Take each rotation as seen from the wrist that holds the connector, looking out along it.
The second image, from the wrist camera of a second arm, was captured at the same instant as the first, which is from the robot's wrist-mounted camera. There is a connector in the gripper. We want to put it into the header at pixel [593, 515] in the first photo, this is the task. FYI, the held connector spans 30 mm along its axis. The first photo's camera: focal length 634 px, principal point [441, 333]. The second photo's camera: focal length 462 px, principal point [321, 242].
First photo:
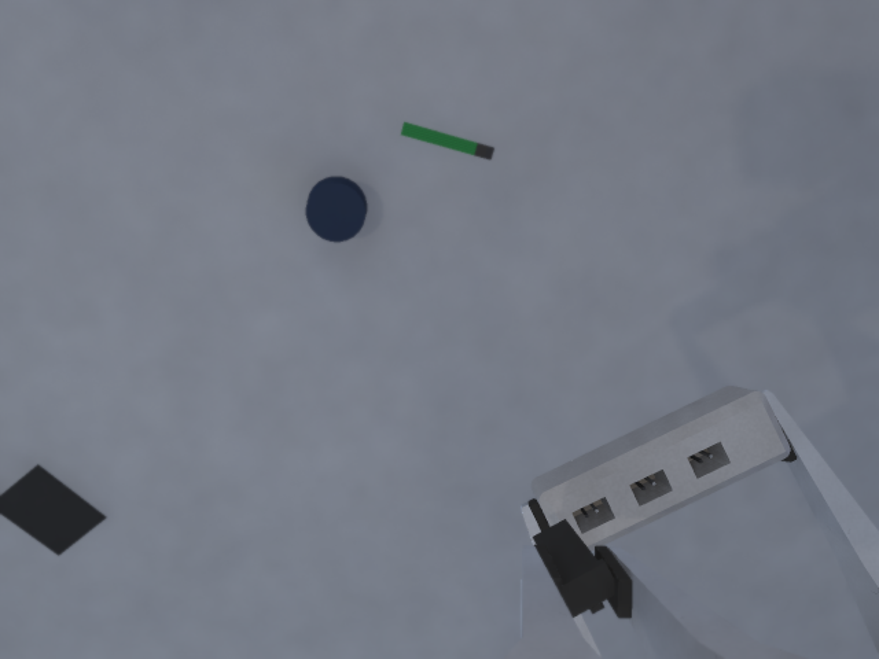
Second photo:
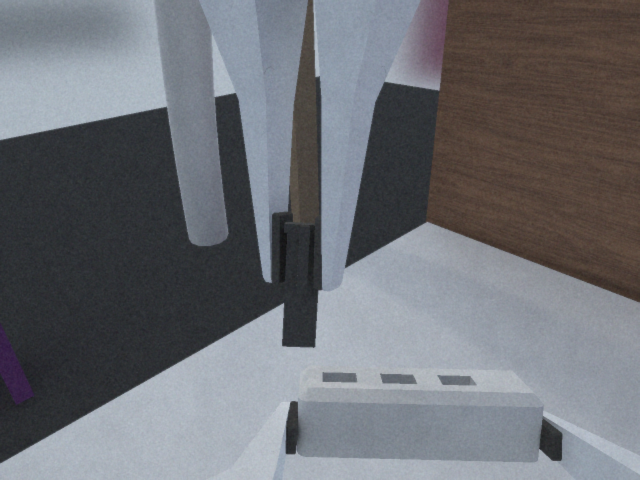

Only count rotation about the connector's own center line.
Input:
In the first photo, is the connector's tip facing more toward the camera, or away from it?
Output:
Away

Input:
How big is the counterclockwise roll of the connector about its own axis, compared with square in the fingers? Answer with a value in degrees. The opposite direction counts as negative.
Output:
30
